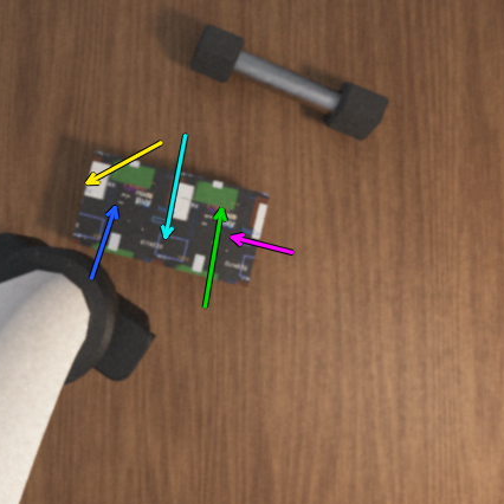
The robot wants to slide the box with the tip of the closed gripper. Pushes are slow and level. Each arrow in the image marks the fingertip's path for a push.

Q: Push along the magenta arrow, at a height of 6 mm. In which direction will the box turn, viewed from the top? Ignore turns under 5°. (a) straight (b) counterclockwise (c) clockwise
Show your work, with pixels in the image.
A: The push goes from [292, 252] to [232, 237].
In the image, it goes mostly left.
The center of mass is at [169, 220].
The push's line passes through the center of mass.
Pushing left, through the center of mass, slides it with almost no turn.
Answer: a
